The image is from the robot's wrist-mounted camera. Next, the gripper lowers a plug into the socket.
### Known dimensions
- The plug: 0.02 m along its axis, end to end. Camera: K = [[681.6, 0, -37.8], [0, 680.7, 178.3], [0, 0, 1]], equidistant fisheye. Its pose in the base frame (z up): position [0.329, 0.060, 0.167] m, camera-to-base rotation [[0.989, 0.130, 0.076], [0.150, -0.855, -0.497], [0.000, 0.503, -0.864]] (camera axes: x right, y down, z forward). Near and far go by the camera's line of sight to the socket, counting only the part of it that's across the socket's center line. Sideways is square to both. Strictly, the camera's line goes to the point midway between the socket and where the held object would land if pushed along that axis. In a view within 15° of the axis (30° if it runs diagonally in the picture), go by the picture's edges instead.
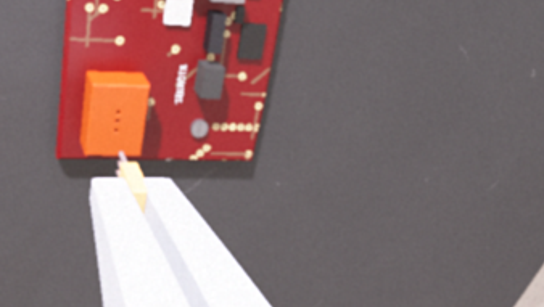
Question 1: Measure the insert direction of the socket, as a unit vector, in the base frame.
[0.00, 0.00, -1.00]
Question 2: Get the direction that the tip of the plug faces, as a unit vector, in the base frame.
[0.00, 0.00, -1.00]
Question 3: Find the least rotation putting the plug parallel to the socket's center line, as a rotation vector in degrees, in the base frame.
[0, 0, 0]
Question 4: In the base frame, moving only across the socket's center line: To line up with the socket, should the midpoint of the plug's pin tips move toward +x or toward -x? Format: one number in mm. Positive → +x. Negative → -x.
2
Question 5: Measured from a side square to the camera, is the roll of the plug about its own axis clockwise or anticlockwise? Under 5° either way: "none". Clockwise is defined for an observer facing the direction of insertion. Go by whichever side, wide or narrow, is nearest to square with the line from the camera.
Clockwise
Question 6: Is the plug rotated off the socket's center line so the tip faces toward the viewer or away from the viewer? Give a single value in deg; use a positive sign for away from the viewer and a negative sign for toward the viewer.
0.0
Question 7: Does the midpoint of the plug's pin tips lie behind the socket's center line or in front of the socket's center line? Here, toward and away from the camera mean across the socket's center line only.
Behind
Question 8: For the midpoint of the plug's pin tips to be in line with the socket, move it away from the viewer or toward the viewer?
Toward
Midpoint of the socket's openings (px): (117, 121)
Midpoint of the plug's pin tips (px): (119, 162)
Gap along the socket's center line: 15 mm
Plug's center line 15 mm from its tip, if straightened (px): (133, 196)
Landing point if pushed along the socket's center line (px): (108, 134)
